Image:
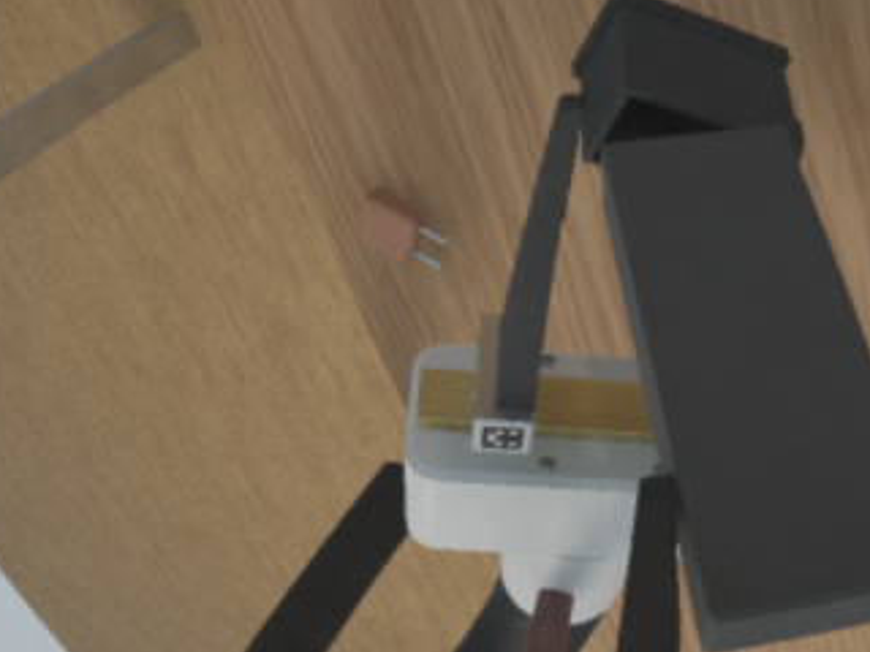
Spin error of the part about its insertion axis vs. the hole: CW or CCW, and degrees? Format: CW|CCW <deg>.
CCW 25
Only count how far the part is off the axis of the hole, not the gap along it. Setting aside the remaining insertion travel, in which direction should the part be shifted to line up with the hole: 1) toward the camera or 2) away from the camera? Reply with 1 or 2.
2
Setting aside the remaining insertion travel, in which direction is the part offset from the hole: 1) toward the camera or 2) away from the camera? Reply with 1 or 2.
1
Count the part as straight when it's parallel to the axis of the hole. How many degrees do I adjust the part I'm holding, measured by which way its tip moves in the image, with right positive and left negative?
7°
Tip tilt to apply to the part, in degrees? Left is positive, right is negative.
-7°
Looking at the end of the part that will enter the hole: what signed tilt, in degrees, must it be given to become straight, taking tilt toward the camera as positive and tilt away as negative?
-4°
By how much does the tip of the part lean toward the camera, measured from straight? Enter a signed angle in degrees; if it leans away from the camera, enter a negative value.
4°
